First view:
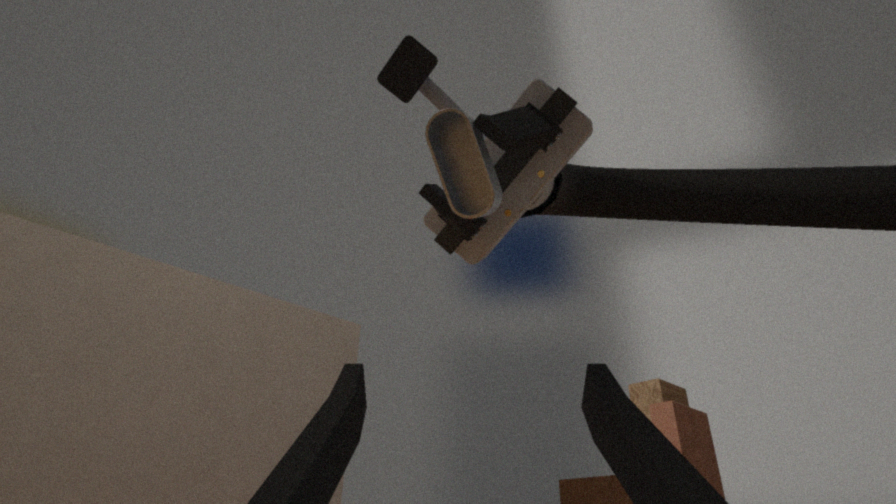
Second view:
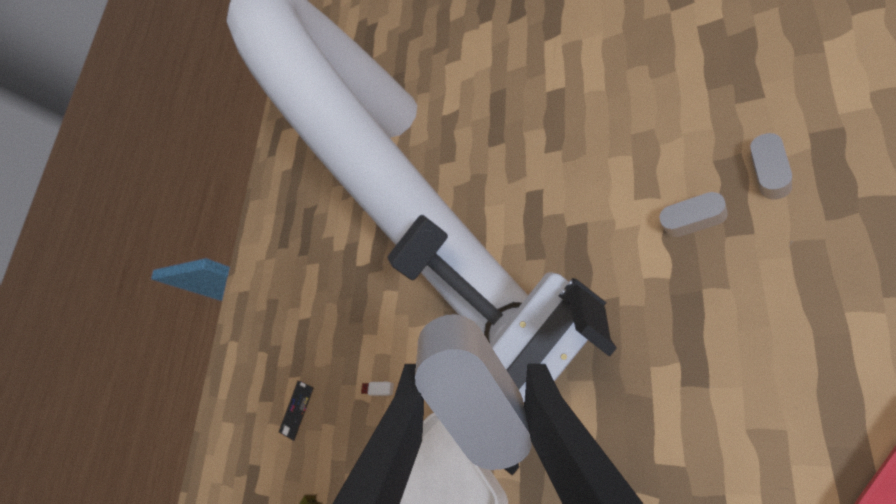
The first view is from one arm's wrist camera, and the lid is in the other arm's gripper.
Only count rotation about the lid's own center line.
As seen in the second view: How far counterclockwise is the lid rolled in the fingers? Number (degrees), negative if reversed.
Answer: 29

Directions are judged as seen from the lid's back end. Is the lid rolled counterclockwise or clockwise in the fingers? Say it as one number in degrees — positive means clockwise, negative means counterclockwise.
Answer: -29
